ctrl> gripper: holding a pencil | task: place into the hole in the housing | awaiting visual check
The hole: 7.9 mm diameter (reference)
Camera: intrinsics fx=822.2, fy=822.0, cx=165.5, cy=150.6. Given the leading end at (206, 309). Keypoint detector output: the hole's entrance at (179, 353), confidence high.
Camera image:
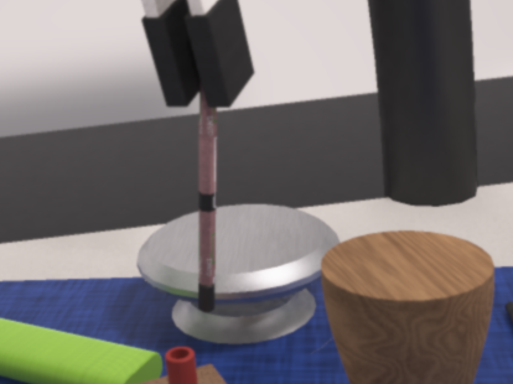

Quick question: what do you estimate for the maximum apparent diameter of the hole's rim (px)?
20 px

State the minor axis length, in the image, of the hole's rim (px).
10 px

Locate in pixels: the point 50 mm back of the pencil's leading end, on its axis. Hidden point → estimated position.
(207, 200)

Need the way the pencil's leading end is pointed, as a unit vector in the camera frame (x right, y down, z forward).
[0.01, 0.95, 0.33]

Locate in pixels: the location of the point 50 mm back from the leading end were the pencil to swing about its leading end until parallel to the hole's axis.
(194, 198)

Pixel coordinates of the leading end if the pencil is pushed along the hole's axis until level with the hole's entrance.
(208, 327)

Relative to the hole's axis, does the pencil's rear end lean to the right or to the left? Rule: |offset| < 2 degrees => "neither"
right

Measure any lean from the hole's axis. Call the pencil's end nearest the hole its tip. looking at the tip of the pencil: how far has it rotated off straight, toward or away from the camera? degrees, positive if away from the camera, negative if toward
+3°

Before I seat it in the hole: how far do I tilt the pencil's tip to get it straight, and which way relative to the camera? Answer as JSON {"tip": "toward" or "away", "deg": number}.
{"tip": "toward", "deg": 3}

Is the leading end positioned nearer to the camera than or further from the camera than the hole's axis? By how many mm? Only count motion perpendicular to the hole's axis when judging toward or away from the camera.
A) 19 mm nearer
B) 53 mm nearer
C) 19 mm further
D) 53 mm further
C

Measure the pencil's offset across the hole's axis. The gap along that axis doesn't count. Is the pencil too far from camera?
Yes
